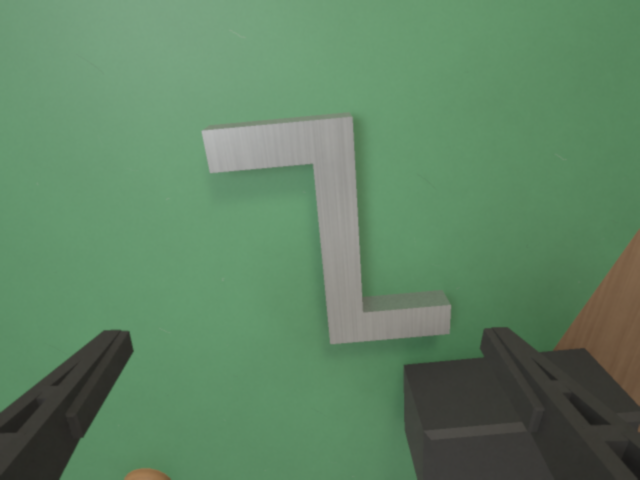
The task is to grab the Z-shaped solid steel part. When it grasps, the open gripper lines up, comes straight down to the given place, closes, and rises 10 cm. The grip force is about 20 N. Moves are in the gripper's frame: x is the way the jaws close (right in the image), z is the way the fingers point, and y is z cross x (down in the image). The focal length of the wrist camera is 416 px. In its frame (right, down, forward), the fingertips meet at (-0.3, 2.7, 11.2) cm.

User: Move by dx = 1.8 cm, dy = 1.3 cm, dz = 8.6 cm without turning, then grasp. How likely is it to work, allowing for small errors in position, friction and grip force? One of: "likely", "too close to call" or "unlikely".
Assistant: too close to call
